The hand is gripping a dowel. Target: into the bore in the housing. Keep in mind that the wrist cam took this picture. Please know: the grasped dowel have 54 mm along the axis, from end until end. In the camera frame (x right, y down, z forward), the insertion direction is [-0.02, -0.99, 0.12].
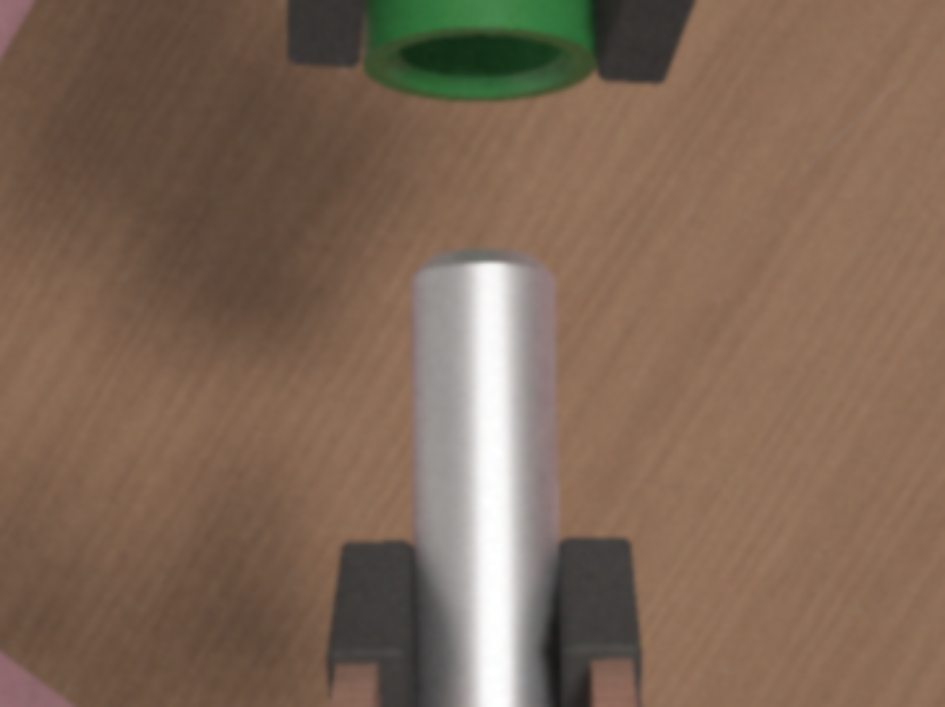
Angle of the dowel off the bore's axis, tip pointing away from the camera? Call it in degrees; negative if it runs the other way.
0
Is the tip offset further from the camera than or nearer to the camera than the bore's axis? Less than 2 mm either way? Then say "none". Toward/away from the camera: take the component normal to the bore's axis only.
none
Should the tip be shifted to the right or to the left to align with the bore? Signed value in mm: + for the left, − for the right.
0.0
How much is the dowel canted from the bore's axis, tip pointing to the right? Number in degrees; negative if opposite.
0
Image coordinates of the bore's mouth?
(479, 67)
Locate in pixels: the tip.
(482, 260)
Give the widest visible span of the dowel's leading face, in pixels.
105
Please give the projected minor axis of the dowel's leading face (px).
22
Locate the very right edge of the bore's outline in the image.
(560, 66)
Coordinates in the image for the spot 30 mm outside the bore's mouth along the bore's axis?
(483, 366)
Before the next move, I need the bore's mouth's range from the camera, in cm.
18.4 cm
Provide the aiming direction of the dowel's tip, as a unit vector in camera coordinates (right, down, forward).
[-0.02, -0.99, 0.12]
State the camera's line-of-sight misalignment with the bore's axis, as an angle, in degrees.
72
